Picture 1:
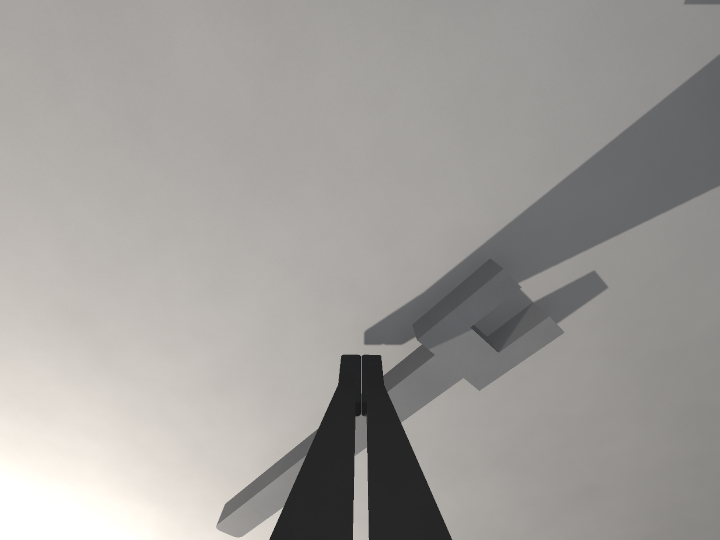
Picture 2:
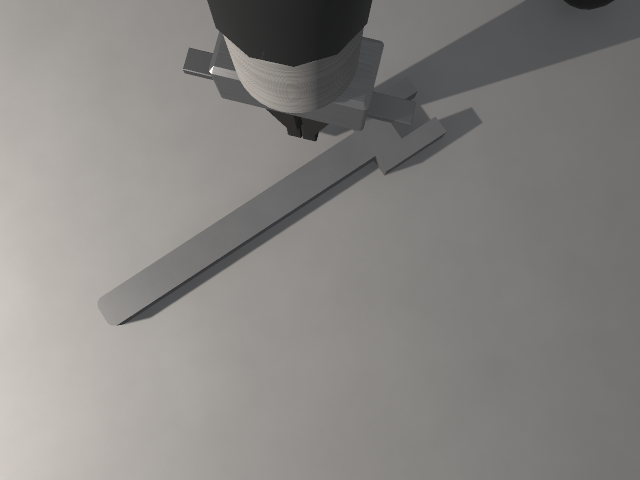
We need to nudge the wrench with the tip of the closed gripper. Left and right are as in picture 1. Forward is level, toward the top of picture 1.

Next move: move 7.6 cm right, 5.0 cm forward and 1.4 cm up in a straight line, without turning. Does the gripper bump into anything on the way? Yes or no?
Yes
